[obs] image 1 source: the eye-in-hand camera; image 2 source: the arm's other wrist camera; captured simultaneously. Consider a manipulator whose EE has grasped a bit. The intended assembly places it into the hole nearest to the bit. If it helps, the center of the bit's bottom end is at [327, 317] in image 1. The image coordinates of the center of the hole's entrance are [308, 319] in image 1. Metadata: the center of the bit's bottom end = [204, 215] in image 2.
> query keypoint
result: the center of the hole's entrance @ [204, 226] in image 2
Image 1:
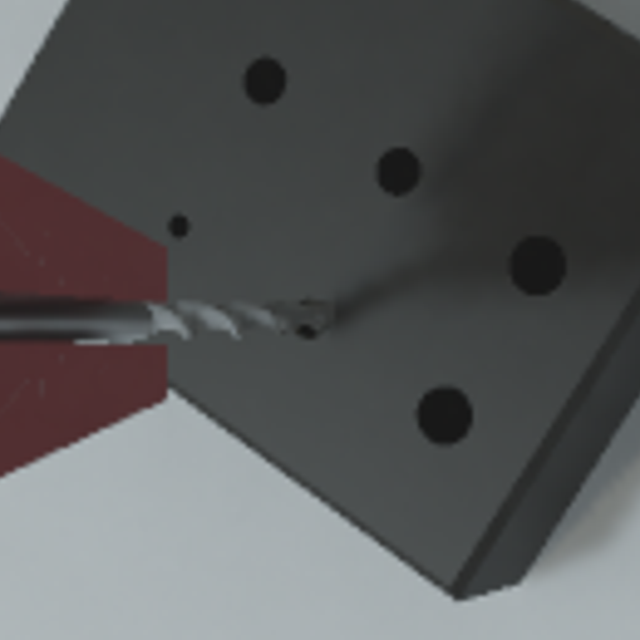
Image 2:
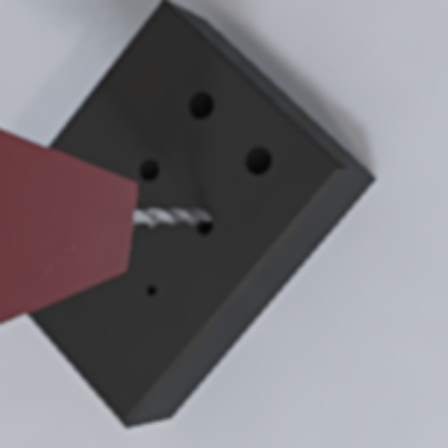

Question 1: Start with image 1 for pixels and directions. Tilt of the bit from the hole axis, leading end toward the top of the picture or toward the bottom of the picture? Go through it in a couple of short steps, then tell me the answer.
Leading end at [327, 317]
30 mm back along its center line: [153, 321]
If it were straight, that would be at [178, 307]
The difference has a component of 15.0 px toward the bottom of the picture
At about 12.14 px/mm, that's 15.0 / 12.14 = 1.2 mm
Its rear end leans asin(1.2 / 30) = 2° that way, so its leading end points toward the top of the picture
=> Up
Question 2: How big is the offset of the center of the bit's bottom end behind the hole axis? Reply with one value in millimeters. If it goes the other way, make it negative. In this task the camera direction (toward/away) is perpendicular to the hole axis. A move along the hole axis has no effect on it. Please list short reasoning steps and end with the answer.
Image 1: leading end at [327, 317], hole at [308, 319]
Image 2: leading end at [204, 215], hole at [204, 226]
Let g be the gap along the axis, d the offset away from image 1's camera, and s the offset downward in image 1
s ≈ -0.3 mm
In image 1 it looks -1.7 mm out along the axis: 0.41 g + 0.91 d = -1.7
In image 2 it looks -2.1 mm across the axis (down is positive): 1.0 d + 0.1 s = -2.1
Solving: g = 0.4 mm, d = -2.1 mm
=> -2.1
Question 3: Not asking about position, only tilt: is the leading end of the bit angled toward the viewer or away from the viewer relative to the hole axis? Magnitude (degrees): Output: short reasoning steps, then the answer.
If it were straight, the bit would be seen about 24° from end-on
It's seen about 28° from end-on
Its rear end leans 28 - 24 = 4° away from the viewer, so its leading end points toward the viewer
=> Toward, 4 deg
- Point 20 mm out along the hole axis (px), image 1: [213, 313]
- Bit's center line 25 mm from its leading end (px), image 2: [140, 218]
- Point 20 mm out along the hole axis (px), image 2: [152, 219]
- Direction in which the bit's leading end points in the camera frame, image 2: [0.32, -0.01, 0.95]
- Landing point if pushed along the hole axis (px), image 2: [205, 216]
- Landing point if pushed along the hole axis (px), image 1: [328, 317]
